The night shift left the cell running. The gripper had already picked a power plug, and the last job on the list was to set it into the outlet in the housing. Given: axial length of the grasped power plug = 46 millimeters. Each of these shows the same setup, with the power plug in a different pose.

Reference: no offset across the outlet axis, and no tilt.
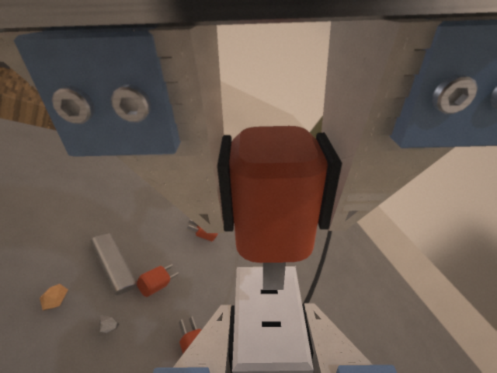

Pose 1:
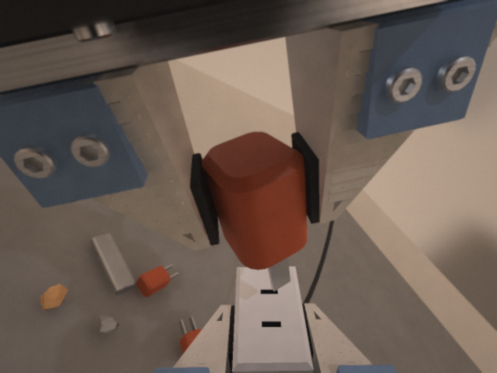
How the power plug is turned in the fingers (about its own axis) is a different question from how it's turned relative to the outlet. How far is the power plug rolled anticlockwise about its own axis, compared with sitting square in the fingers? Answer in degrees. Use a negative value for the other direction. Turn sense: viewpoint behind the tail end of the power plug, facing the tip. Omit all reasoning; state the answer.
21
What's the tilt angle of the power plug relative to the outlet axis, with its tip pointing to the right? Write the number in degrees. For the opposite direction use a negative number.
8
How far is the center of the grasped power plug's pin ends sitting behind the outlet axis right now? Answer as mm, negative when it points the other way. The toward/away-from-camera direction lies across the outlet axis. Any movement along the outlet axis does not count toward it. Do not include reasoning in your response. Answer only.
1.6
